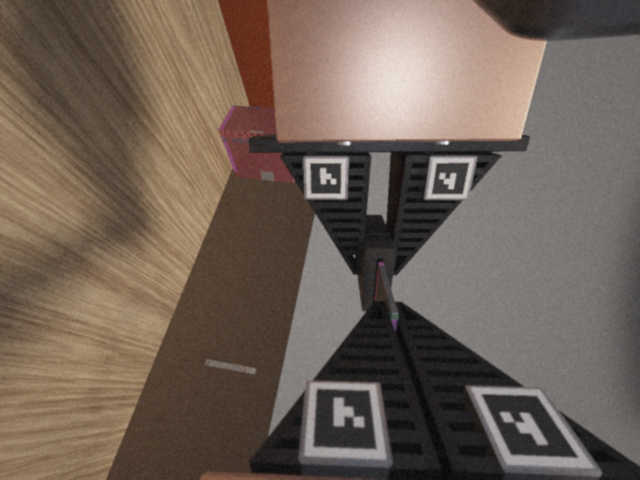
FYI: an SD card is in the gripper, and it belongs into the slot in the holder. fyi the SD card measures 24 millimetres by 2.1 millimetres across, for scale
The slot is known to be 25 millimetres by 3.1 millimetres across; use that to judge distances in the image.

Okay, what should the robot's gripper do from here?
It's lined up and straight, so guide it straight in.
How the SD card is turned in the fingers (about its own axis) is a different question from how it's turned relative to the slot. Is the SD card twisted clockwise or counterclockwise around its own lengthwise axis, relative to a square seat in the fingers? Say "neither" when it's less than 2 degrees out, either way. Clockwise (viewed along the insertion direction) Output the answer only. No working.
neither
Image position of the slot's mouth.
[377, 282]
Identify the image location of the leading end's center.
[378, 285]
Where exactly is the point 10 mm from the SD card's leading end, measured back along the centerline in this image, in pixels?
[381, 299]
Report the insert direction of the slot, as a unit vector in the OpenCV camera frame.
[0.04, -0.46, 0.89]
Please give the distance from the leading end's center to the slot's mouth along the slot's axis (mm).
2.4 mm
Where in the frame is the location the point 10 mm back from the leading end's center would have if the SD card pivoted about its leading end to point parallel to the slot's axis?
[381, 299]
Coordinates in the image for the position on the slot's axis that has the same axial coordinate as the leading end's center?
[378, 285]
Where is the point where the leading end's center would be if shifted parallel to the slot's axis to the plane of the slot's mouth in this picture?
[377, 282]
